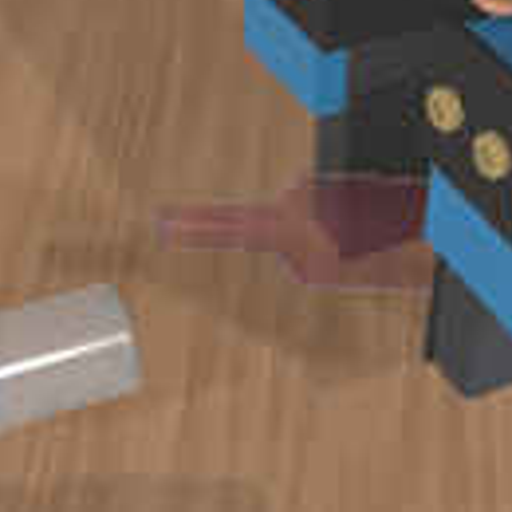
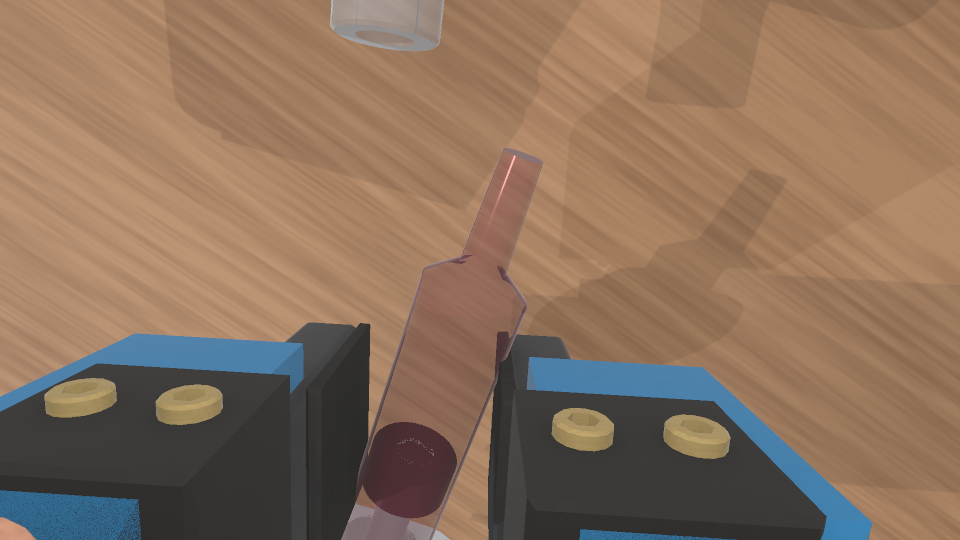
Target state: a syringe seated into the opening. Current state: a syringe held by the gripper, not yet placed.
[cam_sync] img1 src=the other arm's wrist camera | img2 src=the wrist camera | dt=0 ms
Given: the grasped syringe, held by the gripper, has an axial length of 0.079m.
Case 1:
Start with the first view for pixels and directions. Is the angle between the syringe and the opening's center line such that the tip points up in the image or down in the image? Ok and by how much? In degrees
up, 16°
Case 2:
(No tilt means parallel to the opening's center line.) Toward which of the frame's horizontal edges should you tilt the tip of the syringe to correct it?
Toward the bottom edge
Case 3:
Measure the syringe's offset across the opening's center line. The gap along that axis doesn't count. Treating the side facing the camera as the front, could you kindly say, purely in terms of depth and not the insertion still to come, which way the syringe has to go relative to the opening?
Toward the front
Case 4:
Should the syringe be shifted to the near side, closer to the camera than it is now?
Yes
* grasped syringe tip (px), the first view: (159, 224)
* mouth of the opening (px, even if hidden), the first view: (122, 335)
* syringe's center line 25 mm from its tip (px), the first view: (367, 232)
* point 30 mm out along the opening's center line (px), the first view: (381, 263)
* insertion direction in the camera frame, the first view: [-0.93, 0.29, -0.24]
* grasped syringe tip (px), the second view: (523, 155)
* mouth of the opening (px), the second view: (385, 38)
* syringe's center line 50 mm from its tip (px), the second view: (401, 489)
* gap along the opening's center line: 10 mm
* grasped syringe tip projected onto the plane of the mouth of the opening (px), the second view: (536, 59)
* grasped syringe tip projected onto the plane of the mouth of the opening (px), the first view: (74, 247)
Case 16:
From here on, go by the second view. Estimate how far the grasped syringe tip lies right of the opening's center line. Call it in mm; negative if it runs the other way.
16
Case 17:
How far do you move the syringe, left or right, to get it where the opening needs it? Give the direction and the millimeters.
16 mm left
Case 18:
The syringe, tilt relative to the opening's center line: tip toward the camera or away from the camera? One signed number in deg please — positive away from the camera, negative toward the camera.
-12
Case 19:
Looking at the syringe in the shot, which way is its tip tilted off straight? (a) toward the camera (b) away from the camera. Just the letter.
a
